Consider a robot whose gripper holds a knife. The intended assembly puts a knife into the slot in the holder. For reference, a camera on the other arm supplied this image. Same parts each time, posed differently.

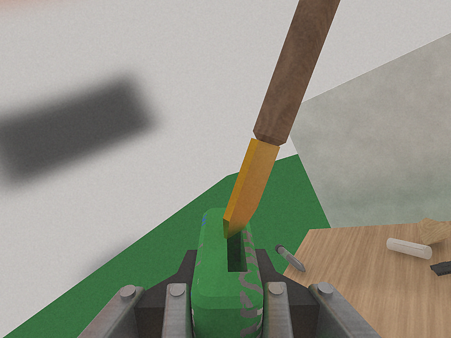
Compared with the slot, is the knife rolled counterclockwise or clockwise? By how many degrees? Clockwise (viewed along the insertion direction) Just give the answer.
30 degrees clockwise
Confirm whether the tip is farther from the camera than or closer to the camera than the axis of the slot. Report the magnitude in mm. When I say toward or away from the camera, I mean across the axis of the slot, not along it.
2.1 mm farther

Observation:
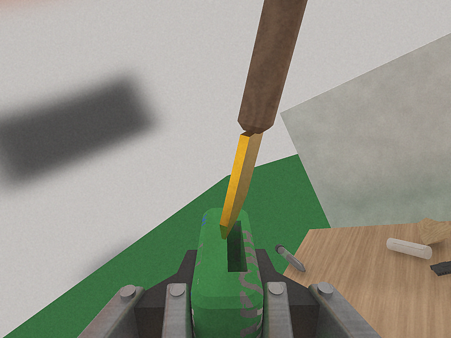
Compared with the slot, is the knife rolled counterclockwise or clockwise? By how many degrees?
18 degrees clockwise
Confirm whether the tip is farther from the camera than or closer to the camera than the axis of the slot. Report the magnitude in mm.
1.5 mm closer

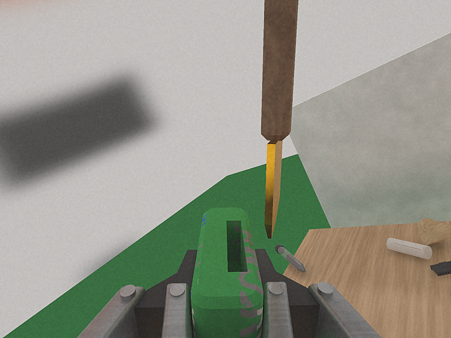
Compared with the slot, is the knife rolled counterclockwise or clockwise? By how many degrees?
18 degrees clockwise
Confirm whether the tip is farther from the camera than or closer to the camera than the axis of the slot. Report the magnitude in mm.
8.1 mm farther

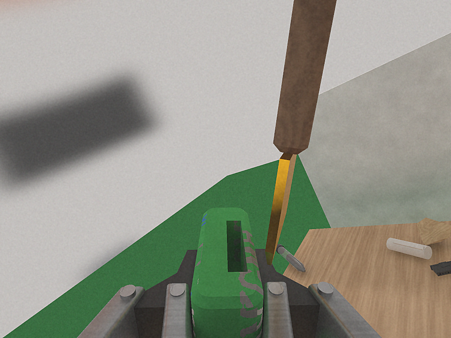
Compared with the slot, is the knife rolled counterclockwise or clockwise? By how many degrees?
21 degrees clockwise
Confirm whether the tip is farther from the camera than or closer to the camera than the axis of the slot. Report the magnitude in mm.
5.0 mm closer
